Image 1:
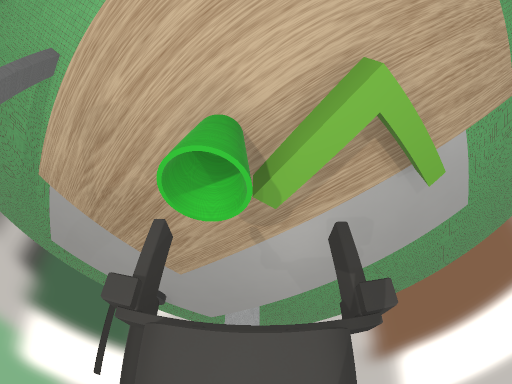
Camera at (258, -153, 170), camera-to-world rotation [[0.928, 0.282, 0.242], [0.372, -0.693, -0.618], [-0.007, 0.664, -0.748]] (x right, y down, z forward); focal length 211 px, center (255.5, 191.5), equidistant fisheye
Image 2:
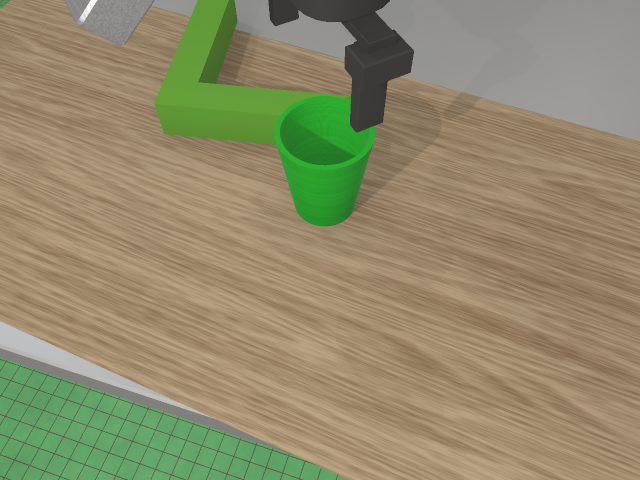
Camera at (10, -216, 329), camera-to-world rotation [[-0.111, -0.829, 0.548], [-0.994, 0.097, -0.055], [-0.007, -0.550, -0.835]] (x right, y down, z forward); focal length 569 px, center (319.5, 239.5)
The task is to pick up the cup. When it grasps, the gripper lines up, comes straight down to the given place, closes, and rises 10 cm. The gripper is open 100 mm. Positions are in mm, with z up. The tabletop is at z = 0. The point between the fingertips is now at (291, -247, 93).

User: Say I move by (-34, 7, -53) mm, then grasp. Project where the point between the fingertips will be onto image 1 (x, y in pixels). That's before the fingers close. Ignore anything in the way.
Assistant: (212, 155)

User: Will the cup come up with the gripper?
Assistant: Yes.

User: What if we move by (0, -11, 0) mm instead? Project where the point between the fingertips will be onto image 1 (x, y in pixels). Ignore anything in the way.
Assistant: (243, 240)

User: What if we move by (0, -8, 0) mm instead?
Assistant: (245, 238)

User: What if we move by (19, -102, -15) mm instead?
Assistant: (232, 279)

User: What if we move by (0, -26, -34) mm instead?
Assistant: (239, 215)

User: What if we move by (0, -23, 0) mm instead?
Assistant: (237, 250)

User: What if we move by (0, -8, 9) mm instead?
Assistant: (244, 250)

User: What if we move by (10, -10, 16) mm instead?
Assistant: (258, 265)
